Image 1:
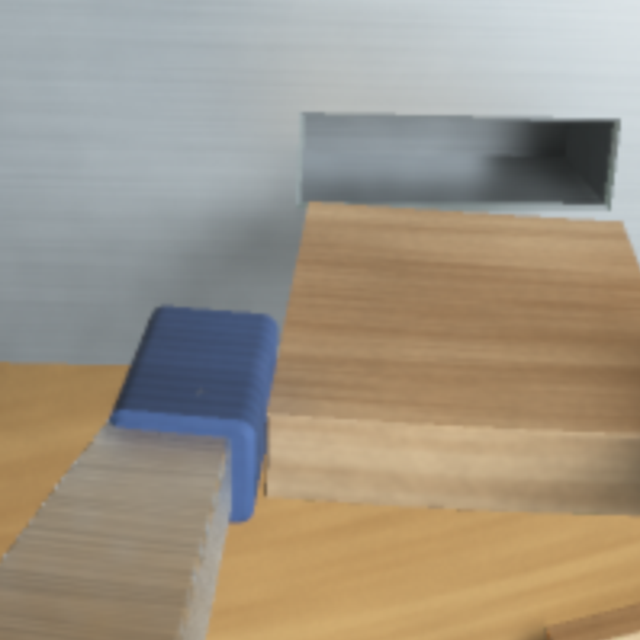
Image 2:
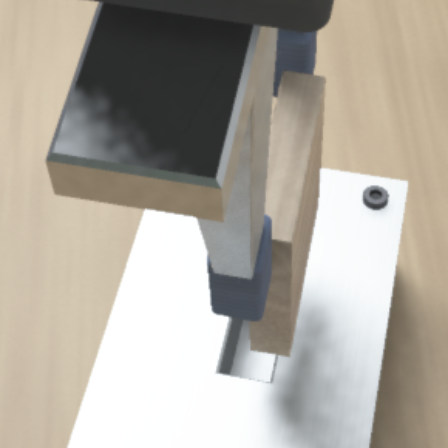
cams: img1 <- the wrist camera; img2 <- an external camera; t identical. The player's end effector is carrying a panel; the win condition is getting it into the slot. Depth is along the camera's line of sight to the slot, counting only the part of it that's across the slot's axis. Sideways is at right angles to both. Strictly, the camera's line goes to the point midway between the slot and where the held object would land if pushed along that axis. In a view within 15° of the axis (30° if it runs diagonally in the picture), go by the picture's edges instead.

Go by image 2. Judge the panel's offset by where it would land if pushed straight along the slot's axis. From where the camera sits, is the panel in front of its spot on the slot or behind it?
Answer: in front
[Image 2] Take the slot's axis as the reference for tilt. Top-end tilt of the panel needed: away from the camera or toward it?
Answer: The top end needs tilting 9.3° away from the camera.
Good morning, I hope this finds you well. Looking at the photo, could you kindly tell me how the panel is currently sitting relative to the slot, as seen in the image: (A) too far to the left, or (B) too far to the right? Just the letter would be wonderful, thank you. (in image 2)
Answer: B
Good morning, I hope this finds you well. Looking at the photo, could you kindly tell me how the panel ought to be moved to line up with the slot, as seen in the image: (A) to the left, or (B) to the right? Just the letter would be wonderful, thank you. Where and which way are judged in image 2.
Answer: A
